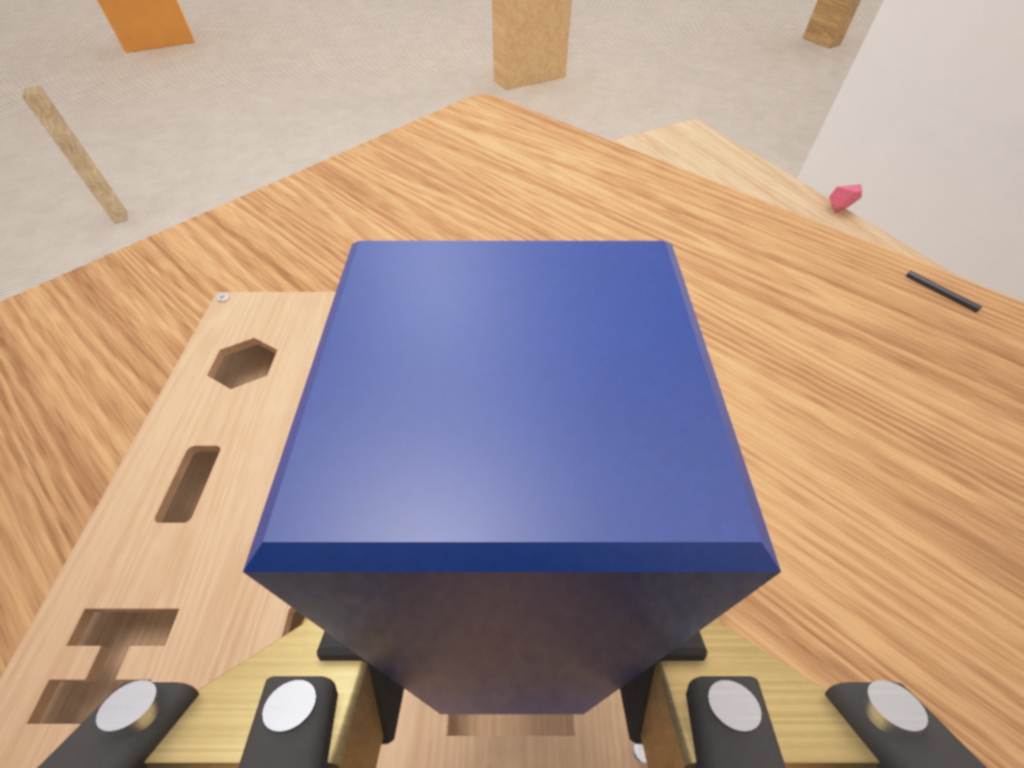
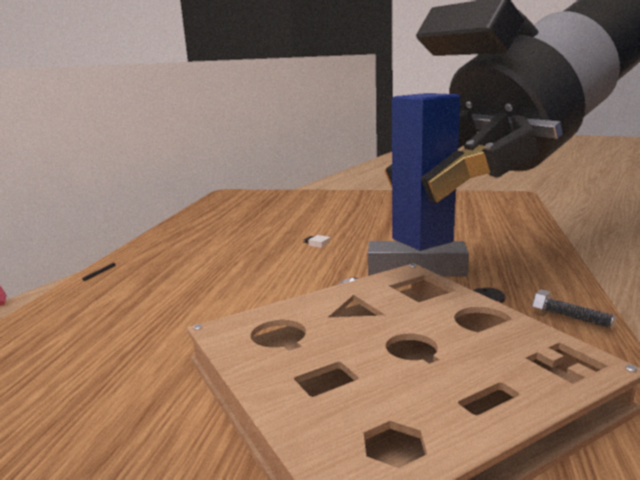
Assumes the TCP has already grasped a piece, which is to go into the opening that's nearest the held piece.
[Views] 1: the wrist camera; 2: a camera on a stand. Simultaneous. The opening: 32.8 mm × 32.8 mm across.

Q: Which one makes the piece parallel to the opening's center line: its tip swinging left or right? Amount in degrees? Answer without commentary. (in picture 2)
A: right, 0.1°
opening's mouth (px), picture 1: (510, 662)
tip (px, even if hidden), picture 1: (511, 636)
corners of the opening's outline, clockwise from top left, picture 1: (455, 599), (566, 599), (574, 735), (446, 735)
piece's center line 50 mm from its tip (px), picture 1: (511, 562)
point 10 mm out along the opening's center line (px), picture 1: (510, 656)
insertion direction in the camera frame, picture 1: [0.00, 0.62, 0.79]
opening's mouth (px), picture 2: (421, 287)
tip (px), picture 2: (422, 241)
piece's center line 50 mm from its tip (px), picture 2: (424, 166)
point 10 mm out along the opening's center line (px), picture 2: (422, 274)
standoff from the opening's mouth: 33.8 mm
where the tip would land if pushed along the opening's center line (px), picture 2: (421, 287)
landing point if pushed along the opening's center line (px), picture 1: (511, 662)
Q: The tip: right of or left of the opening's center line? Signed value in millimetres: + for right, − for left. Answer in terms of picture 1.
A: 0.2
